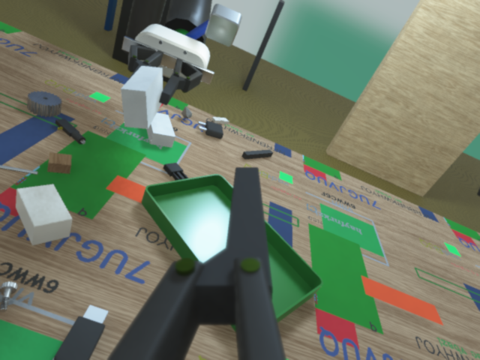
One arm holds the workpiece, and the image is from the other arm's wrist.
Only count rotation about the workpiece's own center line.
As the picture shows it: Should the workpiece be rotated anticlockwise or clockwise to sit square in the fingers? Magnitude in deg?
17 degrees clockwise

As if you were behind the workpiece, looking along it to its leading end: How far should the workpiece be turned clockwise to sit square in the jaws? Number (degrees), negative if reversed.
-17

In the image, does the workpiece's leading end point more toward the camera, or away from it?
toward
